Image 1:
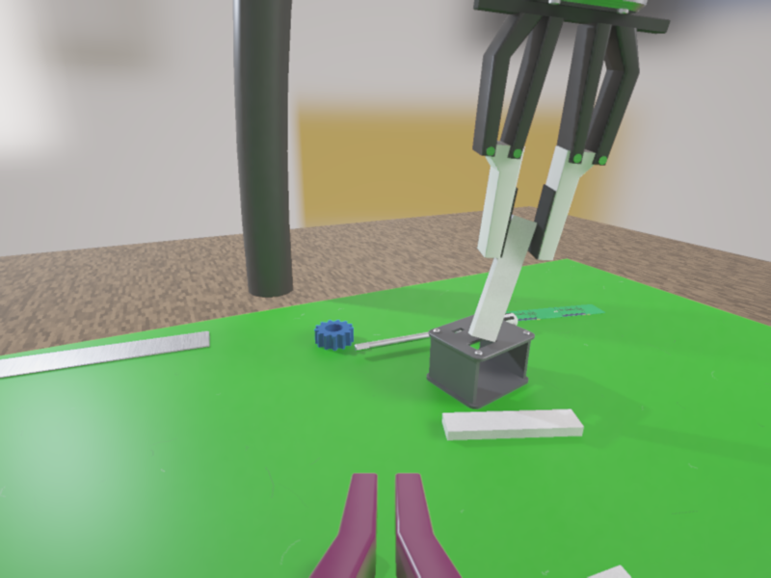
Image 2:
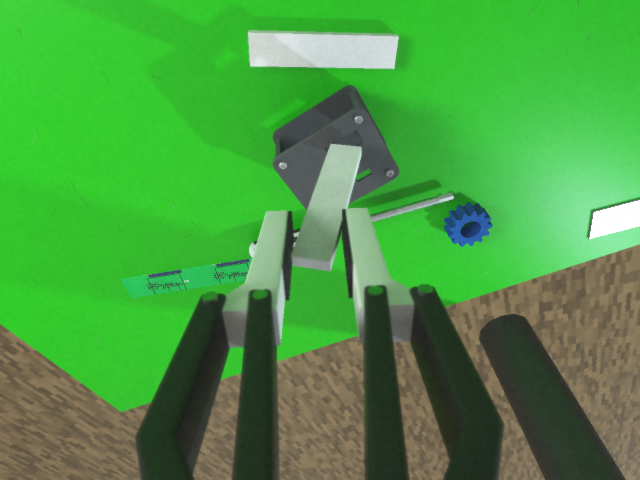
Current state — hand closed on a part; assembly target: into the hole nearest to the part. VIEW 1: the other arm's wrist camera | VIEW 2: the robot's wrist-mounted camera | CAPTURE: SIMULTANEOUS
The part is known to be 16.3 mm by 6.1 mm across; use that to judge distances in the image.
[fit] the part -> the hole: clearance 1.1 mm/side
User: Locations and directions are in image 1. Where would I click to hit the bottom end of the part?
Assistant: x=481, y=337

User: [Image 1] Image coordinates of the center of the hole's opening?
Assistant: x=482, y=342

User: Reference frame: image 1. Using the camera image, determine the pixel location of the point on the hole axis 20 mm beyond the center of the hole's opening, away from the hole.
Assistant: x=484, y=313

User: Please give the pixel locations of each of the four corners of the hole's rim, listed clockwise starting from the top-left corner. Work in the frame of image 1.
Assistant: x=467, y=343, x=487, y=336, x=496, y=340, x=477, y=349

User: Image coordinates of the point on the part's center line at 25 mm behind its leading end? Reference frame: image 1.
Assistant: x=494, y=300

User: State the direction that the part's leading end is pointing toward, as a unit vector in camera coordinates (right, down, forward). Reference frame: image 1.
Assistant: [-0.30, 0.94, 0.14]

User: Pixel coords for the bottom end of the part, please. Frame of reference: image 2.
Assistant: x=346, y=150

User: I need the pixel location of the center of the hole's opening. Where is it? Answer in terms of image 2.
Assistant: x=344, y=145

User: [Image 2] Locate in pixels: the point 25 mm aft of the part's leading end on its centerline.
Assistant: x=336, y=180

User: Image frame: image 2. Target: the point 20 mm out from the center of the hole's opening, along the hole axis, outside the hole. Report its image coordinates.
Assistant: x=350, y=163

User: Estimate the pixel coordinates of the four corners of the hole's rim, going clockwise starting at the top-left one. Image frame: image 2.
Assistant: x=325, y=148, x=356, y=130, x=363, y=142, x=333, y=160

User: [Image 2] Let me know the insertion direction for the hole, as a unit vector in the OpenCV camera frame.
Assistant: [-0.09, -0.61, 0.79]

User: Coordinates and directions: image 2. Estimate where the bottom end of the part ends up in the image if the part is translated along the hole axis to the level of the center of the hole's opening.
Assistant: x=345, y=147

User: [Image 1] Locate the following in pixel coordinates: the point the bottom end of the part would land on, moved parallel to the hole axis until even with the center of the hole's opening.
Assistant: x=481, y=341

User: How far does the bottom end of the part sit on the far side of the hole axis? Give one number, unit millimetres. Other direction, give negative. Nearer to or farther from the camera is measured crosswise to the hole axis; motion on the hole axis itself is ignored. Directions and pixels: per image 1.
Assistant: 0.8

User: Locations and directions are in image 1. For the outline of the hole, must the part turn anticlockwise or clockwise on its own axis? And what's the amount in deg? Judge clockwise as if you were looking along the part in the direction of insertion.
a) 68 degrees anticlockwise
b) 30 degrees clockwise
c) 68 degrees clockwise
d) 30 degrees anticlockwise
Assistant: d

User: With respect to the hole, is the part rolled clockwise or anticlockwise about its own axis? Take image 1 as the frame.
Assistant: Clockwise

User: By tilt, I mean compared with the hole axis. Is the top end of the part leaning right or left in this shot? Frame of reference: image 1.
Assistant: Right.

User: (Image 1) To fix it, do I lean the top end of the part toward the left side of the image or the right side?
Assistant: Left side

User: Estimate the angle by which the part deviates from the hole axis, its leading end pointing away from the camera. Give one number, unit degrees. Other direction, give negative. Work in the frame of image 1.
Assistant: -16

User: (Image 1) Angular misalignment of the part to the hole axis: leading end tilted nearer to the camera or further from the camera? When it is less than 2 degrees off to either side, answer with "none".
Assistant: Nearer
